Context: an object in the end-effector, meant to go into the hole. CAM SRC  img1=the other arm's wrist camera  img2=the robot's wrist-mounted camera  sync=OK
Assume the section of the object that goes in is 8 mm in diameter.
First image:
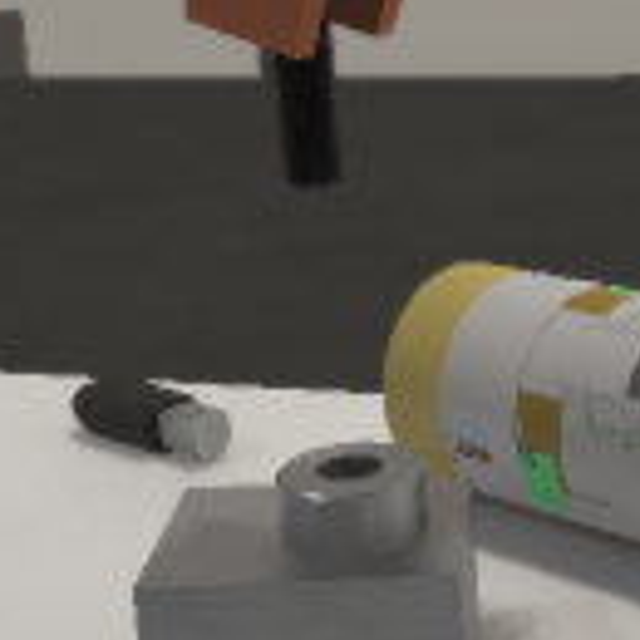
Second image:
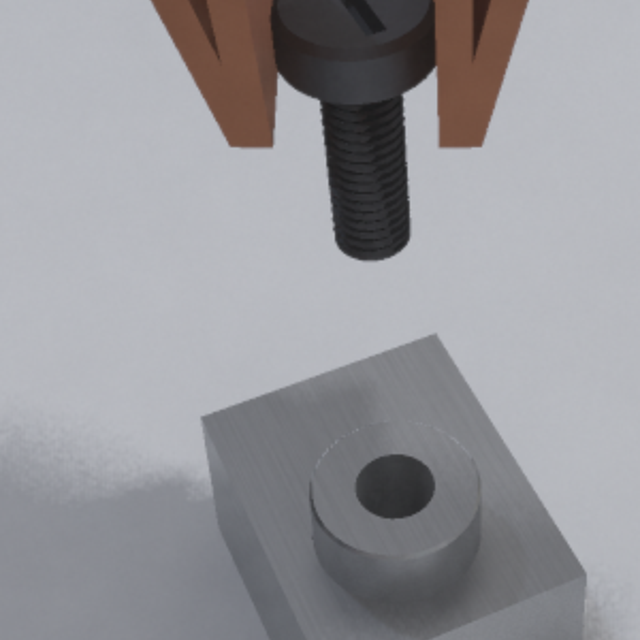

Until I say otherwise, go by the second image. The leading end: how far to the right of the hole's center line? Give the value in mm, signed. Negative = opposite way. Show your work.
Leading end at (372, 235), hole at (395, 486)
Gap along the axis ≈ 39.2 mm
Pushed straight in, it lands at (385, 475)
Its miss has a component of 9.4 px to the left
Scale that way ≈ 8.66 px/mm
Offset = 9.4 / 8.66 = 1.1 mm
=> -1.1
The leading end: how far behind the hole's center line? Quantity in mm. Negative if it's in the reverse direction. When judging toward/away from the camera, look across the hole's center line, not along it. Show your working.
The second image: leading end at (372, 235), hole at (395, 486)
The first image: leading end at (313, 183), hole at (350, 467)
Let g be the gap along the axis, d the offset away from the second image's camera, and s the offset to the right in the second image
s ≈ -1.1 mm
In the second image it looks 24.9 mm out along the axis: 0.6 g + 0.8 d = 24.9
In the first image it looks 36.5 mm out along the axis: 0.93 g + 0.18 d + 0.31 s = 36.5
Solving: g = 39.3 mm, d = 1.7 mm
=> 1.7
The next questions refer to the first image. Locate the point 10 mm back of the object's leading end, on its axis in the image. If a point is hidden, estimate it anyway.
(306, 108)
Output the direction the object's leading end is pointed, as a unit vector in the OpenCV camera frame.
[0.07, 0.98, 0.17]
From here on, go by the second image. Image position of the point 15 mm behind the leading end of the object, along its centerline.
(363, 123)
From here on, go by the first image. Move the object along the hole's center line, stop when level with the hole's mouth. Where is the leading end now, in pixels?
(335, 469)
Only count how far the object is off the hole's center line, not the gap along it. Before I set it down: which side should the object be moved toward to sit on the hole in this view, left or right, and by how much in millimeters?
Right, 1.9 millimeters
